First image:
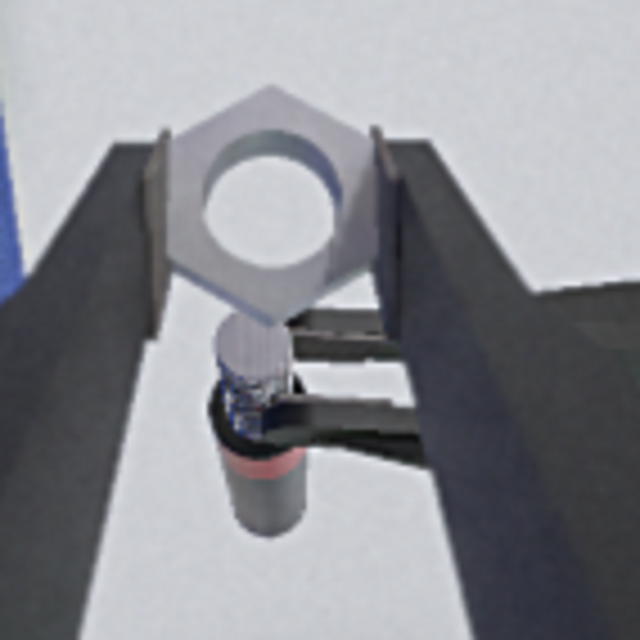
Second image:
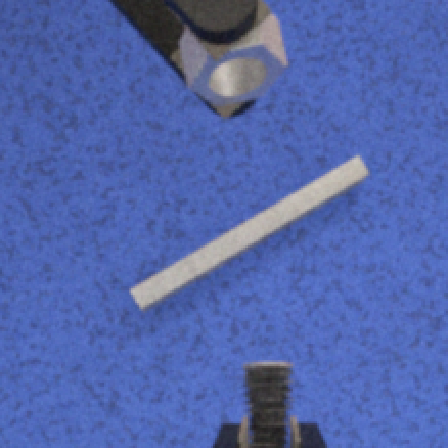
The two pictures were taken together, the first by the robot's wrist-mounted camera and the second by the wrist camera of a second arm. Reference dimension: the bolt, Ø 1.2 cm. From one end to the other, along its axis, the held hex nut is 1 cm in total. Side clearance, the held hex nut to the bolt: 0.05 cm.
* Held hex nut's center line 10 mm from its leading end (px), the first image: (272, 197)
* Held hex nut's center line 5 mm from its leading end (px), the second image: (233, 55)
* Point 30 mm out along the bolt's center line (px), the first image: (245, 274)
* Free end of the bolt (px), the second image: (267, 364)
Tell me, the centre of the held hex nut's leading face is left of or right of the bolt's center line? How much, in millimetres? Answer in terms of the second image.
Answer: 5.9 mm left
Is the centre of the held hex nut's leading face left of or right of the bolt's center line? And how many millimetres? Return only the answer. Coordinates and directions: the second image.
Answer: 5.9 mm left
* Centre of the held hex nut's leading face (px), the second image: (238, 78)
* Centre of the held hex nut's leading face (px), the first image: (269, 218)
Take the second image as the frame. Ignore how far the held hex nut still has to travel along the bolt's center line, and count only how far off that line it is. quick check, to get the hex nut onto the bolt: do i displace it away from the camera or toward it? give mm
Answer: away from the camera, 3.4 mm
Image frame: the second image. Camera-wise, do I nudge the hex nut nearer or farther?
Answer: farther
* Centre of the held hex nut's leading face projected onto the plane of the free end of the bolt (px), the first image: (277, 381)
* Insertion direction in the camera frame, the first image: [0.05, 0.46, 0.89]
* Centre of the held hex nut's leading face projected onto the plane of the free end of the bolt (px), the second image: (240, 362)
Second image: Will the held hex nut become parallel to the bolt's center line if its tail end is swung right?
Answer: Yes
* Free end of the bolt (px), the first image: (252, 342)
